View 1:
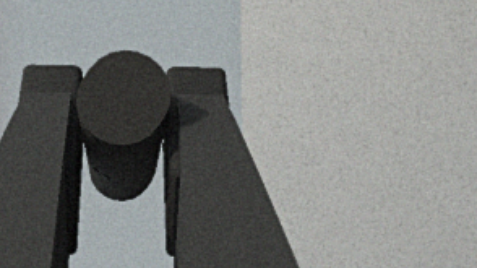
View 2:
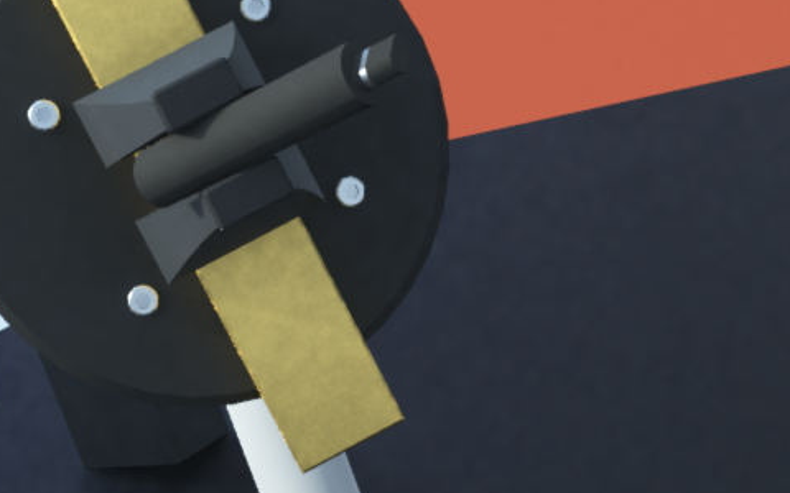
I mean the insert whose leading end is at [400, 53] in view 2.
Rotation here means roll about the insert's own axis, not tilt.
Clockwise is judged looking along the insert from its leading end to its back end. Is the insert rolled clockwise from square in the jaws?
No
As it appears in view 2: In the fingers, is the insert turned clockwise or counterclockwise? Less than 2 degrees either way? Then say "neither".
Counterclockwise
